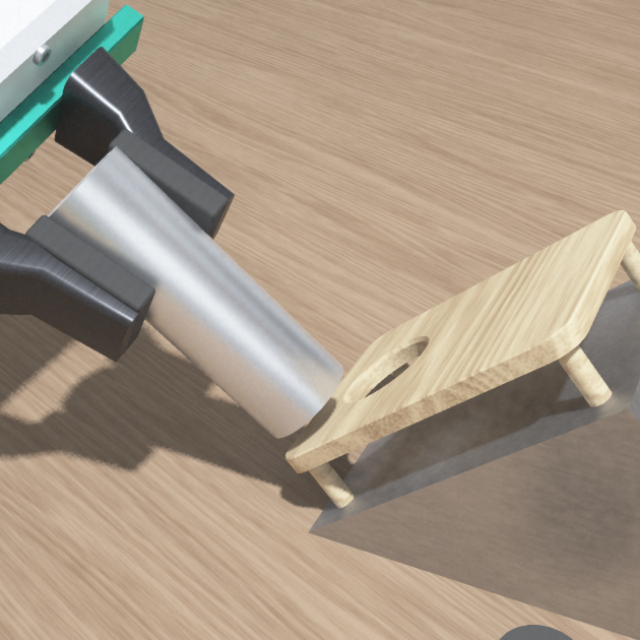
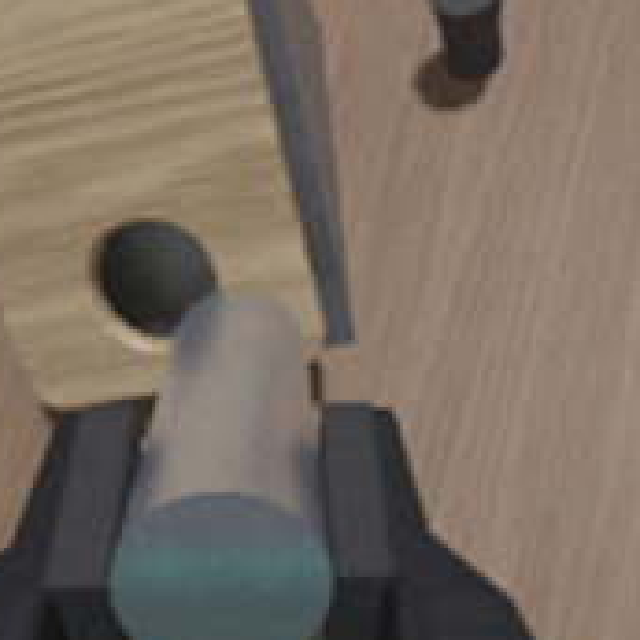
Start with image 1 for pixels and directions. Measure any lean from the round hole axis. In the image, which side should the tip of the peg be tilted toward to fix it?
Left

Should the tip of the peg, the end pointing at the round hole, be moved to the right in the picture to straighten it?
No

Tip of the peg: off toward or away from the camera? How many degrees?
Away, 6.4°

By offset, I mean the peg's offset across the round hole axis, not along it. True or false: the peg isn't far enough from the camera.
True

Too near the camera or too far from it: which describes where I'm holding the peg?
Too near the camera.

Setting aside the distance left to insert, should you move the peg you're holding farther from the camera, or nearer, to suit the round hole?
Farther

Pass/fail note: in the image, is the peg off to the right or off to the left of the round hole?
Off to the left
